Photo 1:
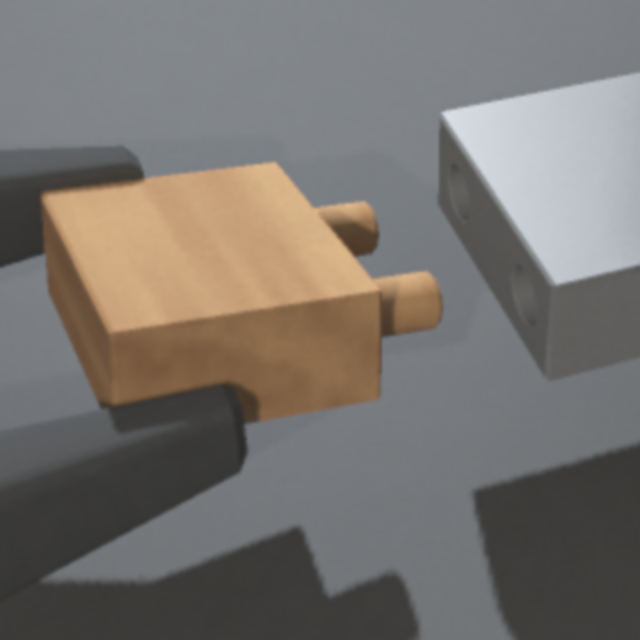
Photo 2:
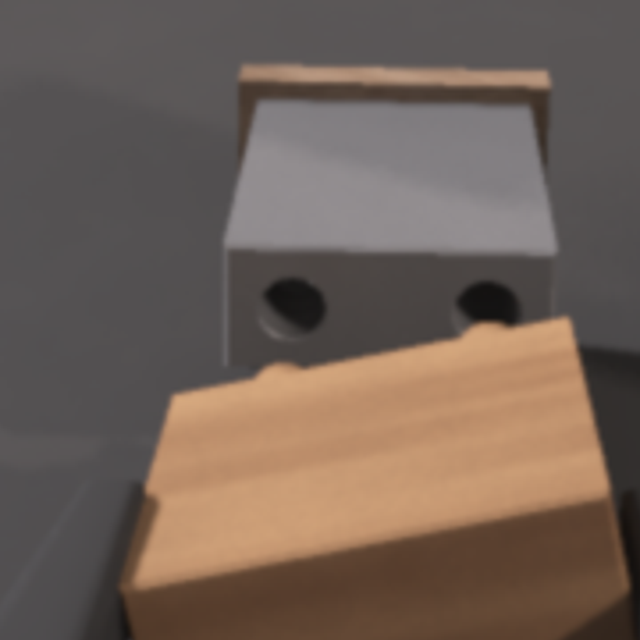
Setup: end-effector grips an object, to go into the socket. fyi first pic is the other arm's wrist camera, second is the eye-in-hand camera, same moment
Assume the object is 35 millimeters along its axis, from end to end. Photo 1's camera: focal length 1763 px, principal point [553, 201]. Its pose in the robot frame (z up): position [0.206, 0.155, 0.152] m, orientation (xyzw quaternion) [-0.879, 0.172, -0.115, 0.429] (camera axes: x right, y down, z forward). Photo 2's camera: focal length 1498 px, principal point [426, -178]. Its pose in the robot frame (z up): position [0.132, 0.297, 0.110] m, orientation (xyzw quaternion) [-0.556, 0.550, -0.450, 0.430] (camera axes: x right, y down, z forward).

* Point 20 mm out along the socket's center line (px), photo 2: [386, 435]
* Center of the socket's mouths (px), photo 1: [490, 242]
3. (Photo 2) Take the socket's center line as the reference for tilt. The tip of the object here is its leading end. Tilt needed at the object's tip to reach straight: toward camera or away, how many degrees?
Toward, 6°
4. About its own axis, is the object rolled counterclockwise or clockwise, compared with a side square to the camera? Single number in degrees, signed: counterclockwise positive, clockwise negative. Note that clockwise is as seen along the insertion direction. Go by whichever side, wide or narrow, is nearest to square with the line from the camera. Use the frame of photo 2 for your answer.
13
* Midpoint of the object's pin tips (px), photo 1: [401, 261]
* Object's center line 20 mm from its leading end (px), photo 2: [383, 494]
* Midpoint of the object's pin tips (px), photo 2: [386, 371]
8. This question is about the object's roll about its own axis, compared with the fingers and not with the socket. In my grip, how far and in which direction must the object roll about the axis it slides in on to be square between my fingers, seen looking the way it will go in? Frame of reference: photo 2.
13° clockwise
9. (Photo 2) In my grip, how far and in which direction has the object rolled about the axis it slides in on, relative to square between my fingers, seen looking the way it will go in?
13° counterclockwise
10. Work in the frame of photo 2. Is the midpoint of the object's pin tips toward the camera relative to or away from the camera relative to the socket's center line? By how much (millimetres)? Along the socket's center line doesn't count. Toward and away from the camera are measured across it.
0 mm
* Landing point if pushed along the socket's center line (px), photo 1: [489, 241]
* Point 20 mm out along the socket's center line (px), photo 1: [319, 281]
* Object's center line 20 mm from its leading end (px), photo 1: [224, 288]
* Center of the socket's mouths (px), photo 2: [389, 310]
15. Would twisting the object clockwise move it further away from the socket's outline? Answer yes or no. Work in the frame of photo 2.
No
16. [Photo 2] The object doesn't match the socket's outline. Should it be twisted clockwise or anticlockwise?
clockwise
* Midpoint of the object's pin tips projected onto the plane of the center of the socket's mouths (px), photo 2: [388, 310]
